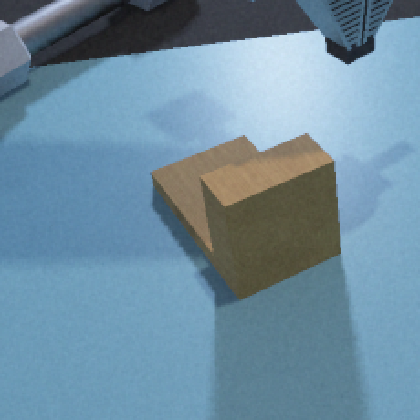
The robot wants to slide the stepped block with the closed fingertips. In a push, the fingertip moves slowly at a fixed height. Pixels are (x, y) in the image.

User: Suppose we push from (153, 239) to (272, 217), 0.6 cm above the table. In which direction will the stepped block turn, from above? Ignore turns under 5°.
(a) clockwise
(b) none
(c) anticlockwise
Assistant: a
